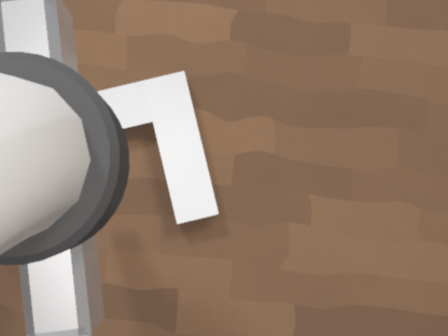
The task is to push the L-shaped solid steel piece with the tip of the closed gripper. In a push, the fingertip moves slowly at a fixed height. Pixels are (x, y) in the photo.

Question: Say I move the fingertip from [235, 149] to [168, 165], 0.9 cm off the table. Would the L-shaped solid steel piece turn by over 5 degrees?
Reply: Yes.

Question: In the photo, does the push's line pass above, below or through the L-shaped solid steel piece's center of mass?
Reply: Below it
